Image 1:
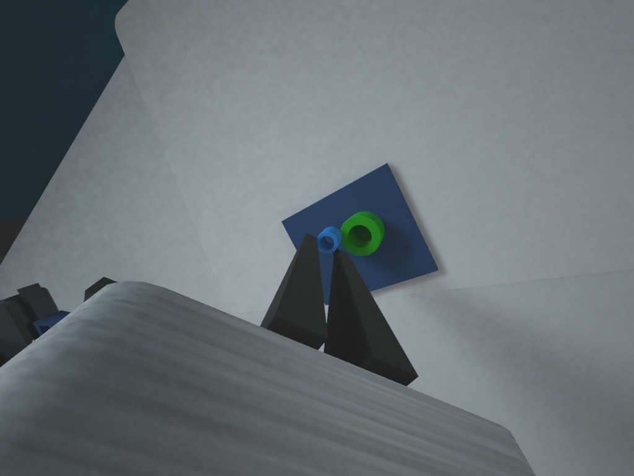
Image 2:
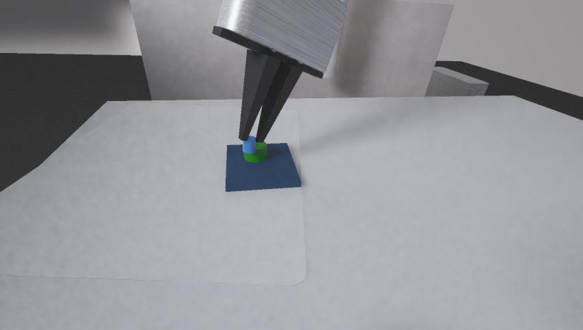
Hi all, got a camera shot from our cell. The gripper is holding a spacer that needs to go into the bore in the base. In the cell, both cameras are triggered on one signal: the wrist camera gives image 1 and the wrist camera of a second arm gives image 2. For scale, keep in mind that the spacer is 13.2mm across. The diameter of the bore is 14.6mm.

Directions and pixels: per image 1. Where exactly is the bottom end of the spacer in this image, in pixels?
(331, 236)
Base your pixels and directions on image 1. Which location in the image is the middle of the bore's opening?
(359, 236)
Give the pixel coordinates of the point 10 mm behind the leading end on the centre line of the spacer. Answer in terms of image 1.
(328, 240)
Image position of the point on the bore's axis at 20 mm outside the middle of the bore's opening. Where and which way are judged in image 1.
(351, 246)
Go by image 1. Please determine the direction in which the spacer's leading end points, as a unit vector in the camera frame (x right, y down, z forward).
[0.24, -0.26, 0.94]
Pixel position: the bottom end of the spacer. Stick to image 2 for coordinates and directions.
(249, 150)
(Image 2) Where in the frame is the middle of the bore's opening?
(255, 144)
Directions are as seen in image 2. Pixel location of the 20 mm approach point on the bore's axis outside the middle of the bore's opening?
(254, 127)
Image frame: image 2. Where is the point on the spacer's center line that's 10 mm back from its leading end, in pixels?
(249, 141)
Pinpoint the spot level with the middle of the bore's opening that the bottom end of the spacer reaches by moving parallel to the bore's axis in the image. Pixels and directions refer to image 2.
(249, 151)
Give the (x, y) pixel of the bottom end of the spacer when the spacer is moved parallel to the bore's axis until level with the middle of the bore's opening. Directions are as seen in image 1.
(332, 236)
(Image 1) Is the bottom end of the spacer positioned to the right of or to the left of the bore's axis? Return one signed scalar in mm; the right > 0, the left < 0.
-18
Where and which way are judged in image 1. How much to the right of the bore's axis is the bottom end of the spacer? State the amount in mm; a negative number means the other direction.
-18
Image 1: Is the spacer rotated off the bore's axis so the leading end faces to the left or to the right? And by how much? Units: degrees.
Left, 8 deg
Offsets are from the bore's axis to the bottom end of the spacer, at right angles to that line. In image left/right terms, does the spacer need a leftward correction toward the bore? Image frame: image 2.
No
